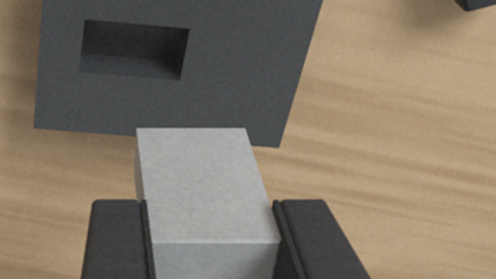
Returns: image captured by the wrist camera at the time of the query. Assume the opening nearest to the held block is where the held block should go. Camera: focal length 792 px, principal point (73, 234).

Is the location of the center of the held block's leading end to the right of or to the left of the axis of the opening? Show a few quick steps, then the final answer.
Tip at (187, 150), opening at (133, 50)
Gap along the axis ≈ 24.6 mm
Pushed straight in, it lands at (174, 86)
Its miss has a component of 34.4 px to the right
Scale that way ≈ 4.92 px/mm
Offset = 34.4 / 4.92 = 7.0 mm
Answer: right
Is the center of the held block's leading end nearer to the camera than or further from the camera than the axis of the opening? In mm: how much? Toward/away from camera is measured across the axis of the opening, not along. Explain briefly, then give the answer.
Tip at (187, 150), opening at (133, 50)
Gap along the axis ≈ 24.6 mm
Pushed straight in, it lands at (174, 86)
Its miss has a component of 43.3 px further from the camera
Scale that way ≈ 4.42 px/mm
Offset = 43.3 / 4.42 = 9.8 mm
Answer: 9.8 mm further
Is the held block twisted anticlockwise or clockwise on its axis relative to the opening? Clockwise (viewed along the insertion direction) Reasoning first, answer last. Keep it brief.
Across its tip, its midline runs from (137, 150) to (238, 150)
Matched to the opening, that would run from (137, 146) to (237, 154)
So it's rolled about 5° anticlockwise
Answer: anticlockwise
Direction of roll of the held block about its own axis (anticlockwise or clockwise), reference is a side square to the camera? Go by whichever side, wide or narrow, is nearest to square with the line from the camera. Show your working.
Across its tip, its midline runs from (137, 150) to (238, 150)
Square to the camera, that would run from (138, 161) to (238, 138)
So it's rolled about 15° clockwise
Answer: clockwise
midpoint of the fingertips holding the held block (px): (205, 231)
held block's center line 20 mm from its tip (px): (201, 216)
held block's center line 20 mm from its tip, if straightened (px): (201, 215)
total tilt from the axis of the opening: 0°
